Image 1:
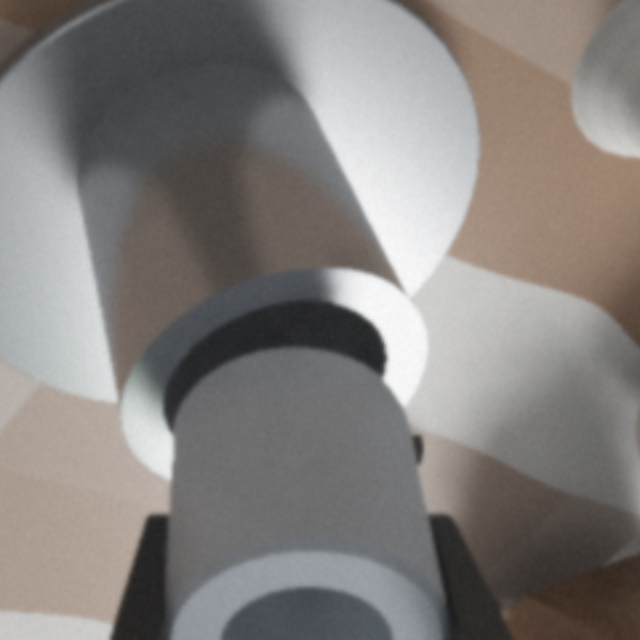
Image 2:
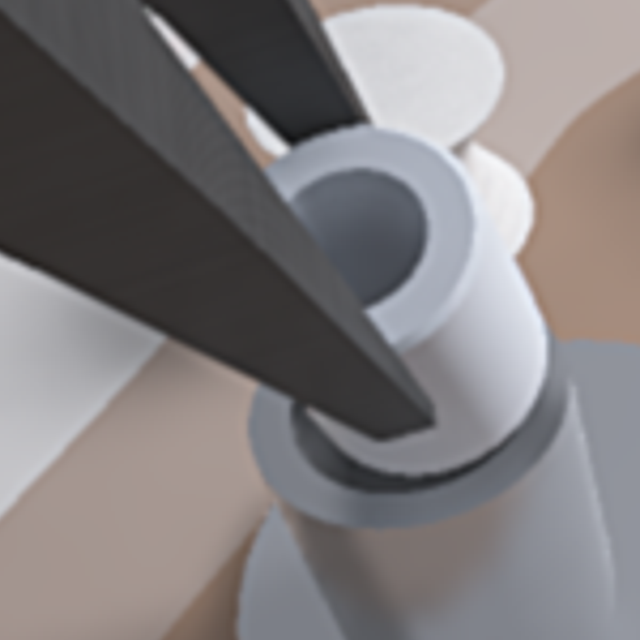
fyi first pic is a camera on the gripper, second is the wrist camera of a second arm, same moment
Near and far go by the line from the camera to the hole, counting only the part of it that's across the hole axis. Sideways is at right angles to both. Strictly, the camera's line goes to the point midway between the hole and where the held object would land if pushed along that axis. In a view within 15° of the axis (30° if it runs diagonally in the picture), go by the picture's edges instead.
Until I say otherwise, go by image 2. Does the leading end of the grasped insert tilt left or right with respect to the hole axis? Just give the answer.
right
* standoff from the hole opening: 5.8 mm
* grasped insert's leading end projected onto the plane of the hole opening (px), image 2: [437, 392]
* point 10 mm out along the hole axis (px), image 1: [299, 448]
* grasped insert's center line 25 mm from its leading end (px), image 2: [359, 259]
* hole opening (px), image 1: [277, 386]
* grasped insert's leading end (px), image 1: [291, 439]
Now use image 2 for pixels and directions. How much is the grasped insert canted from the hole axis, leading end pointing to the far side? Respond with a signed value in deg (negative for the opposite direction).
12
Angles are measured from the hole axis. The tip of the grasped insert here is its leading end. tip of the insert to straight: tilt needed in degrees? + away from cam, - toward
-12°
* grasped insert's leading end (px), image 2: [427, 362]
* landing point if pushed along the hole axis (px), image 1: [278, 404]
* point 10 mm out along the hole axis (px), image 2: [391, 346]
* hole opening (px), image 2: [409, 399]
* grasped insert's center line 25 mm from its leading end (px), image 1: [303, 612]
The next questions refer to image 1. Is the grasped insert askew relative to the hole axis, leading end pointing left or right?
right
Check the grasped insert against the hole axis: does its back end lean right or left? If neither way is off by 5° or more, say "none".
left
